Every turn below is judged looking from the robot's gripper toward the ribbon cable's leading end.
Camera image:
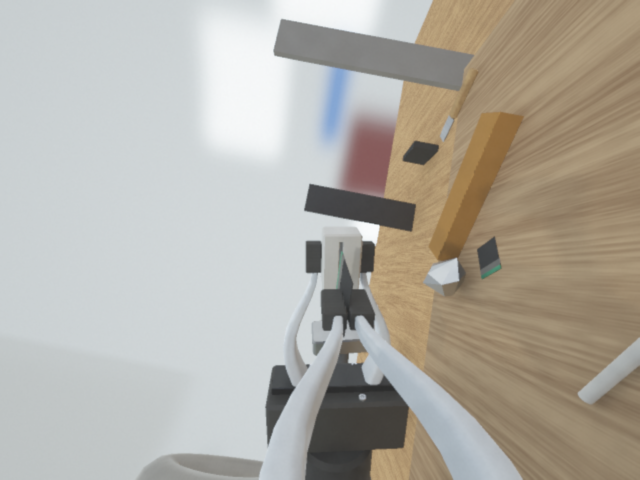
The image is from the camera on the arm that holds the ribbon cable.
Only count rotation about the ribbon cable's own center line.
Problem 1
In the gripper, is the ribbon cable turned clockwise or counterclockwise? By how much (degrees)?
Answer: clockwise, 5°
